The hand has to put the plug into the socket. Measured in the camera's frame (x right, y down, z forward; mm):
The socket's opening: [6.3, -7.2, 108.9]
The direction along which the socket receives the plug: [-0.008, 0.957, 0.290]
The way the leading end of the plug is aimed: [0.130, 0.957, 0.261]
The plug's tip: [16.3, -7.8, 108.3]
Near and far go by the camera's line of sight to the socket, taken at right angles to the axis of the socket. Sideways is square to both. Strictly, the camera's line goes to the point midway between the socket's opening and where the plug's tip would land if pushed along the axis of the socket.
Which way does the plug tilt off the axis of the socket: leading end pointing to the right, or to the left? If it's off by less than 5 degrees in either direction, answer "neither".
Right
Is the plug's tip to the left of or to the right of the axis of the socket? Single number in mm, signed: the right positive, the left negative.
10.0
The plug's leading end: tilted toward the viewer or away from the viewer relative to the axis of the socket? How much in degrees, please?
Toward, 0.7 degrees
